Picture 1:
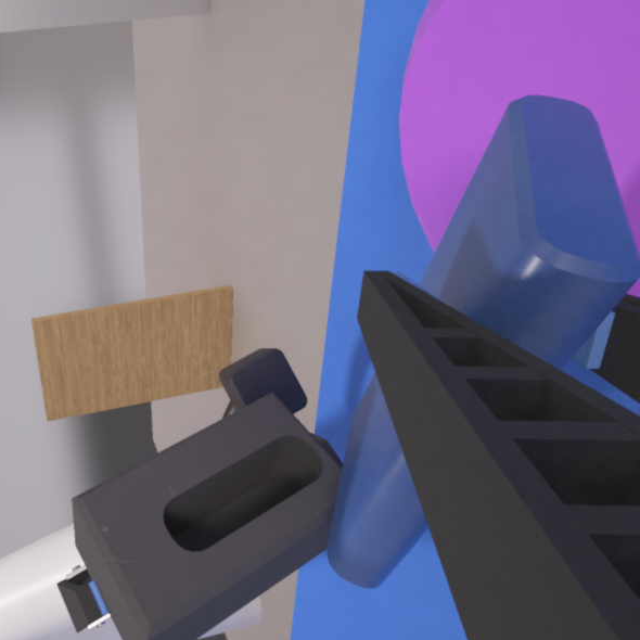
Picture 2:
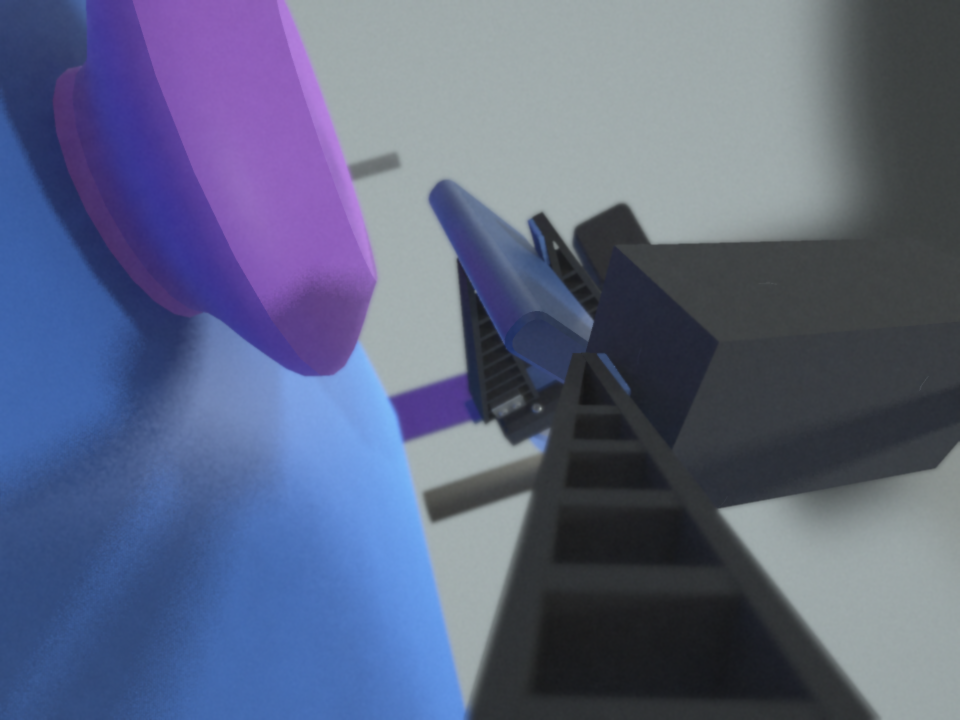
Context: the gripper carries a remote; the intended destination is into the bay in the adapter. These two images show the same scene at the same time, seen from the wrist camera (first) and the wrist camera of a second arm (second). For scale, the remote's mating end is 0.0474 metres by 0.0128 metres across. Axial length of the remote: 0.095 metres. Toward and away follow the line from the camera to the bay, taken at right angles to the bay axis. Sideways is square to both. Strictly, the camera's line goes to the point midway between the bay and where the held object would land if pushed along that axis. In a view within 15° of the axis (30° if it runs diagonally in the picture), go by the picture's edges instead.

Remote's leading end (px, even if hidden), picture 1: (365, 491)
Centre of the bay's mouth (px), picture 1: (245, 488)
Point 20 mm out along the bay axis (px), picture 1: (258, 450)
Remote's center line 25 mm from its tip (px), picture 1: (399, 436)
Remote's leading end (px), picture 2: (580, 368)
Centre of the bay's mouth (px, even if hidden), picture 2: (703, 330)
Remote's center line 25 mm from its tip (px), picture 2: (544, 316)
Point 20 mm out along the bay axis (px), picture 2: (656, 286)
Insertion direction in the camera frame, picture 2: [0.26, 0.58, -0.77]
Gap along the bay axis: 15.0 mm
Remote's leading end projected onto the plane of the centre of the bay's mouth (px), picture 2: (607, 407)
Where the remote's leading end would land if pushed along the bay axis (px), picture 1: (348, 519)

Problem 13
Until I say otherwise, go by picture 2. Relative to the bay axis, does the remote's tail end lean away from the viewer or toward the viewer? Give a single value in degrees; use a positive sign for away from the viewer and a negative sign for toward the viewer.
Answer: 0

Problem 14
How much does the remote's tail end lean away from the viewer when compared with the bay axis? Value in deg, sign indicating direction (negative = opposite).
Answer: 0

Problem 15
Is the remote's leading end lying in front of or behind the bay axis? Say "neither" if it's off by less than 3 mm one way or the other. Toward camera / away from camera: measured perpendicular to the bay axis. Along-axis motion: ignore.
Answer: neither

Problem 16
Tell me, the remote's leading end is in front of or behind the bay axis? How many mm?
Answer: 0.5 mm behind

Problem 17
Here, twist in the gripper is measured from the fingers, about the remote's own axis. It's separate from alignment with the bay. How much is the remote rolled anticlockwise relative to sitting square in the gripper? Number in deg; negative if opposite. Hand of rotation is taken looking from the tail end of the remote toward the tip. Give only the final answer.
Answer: -25

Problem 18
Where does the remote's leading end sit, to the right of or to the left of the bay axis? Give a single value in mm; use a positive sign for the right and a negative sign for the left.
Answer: -26.9

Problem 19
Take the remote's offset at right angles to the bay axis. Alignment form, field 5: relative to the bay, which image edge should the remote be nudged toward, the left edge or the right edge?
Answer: Right edge

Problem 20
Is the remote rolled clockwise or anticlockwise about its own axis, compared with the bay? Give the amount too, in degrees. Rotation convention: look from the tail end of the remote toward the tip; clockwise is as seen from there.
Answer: 35° anticlockwise
